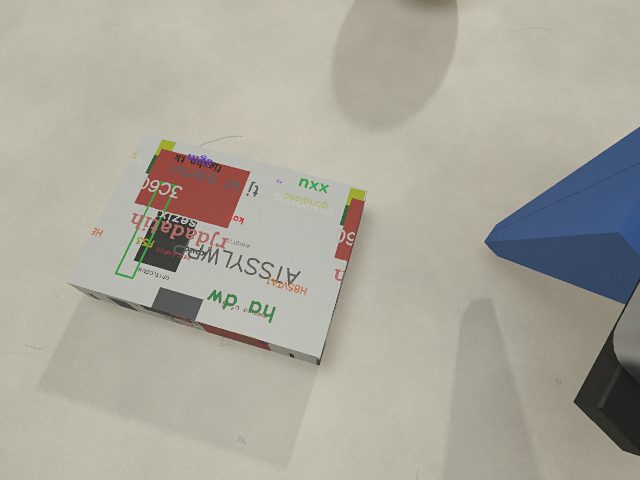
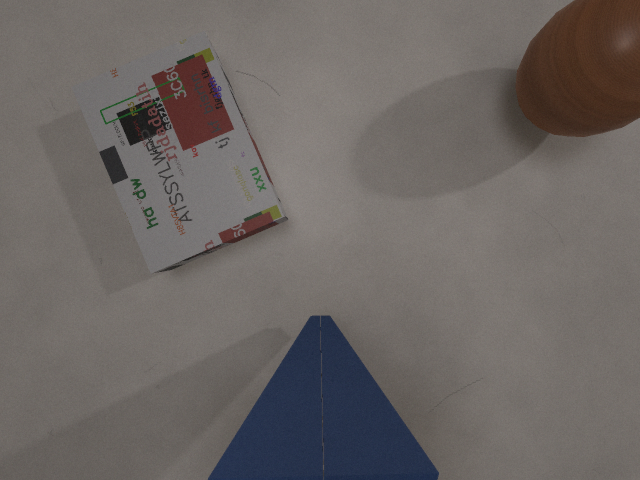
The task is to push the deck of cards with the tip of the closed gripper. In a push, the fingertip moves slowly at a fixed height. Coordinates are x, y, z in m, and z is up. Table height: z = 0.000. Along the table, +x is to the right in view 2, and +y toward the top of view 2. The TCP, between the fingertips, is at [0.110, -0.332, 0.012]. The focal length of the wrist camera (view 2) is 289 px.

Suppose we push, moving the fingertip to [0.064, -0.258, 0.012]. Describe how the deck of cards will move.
It slides, and turns counterclockwise by about 10° (seen from above).

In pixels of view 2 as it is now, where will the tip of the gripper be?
[226, 166]

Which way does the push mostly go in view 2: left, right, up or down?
up
